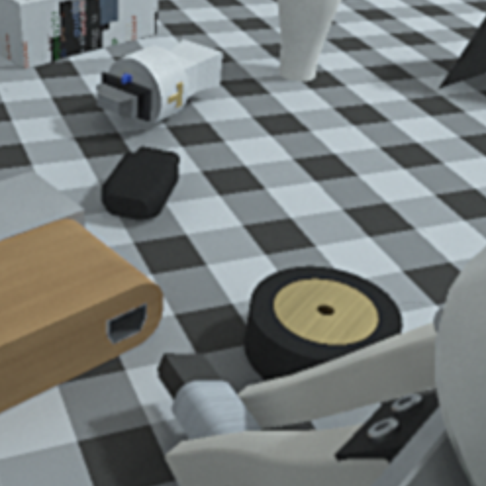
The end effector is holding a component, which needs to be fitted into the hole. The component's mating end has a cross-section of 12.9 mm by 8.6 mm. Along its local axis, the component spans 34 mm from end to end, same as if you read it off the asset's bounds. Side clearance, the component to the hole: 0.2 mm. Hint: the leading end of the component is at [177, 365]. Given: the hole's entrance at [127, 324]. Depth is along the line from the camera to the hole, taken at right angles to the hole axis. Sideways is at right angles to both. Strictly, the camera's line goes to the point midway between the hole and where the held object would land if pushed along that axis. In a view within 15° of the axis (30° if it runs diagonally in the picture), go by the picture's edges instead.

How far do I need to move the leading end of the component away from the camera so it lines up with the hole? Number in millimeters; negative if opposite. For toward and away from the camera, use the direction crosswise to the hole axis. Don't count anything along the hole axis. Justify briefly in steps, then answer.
Tip at [177, 365], hole at [127, 324]
Gap along the axis ≈ 24.7 mm
Pushed straight in, it lands at [123, 318]
Its miss has a component of 7.2 px towards the camera
Scale that way ≈ 2.13 px/mm
Offset = 7.2 / 2.13 = 3.4 mm
Final answer: 3.4
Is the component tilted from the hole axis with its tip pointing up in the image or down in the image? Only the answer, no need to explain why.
up
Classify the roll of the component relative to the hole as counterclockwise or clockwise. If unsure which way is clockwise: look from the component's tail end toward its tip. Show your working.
Across its tip, its midline runs from [171, 377] to [183, 352]
Matched to the hole, that would run from [176, 376] to [178, 353]
So it's rolled about 21° clockwise
Final answer: clockwise
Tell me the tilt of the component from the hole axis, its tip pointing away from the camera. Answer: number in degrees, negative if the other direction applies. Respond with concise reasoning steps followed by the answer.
If it were straight, the component would be seen about 57° from end-on
It's seen about 51° from end-on
Its tail end leans 57 - 51 = 6° towards the camera, so its tip points away from the camera
Final answer: 6
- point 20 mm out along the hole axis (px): [170, 361]
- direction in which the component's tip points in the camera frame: [-0.45, -0.62, 0.65]
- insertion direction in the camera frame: [-0.64, -0.53, 0.56]
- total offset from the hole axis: 3.4 mm
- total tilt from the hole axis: 13 degrees
